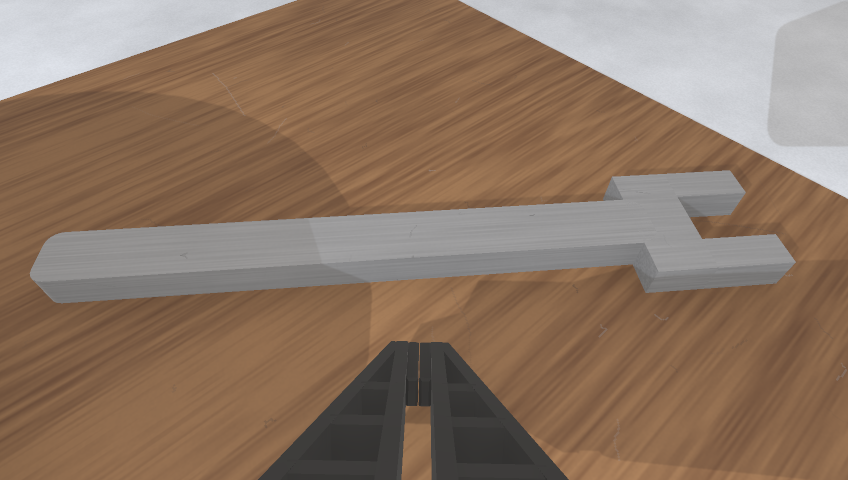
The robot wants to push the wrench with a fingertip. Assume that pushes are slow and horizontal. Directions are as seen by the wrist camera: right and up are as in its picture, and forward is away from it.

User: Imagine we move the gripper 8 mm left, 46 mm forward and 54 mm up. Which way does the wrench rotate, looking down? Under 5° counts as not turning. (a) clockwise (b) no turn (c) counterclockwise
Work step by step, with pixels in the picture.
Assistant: The push goes from (419, 354) to (395, 153).
In the picture, it goes mostly up.
The center of mass is at (450, 242).
The push's line passes left of the center of mass.
Pushing up, left of the center of mass, turns it clockwise.
Answer: a
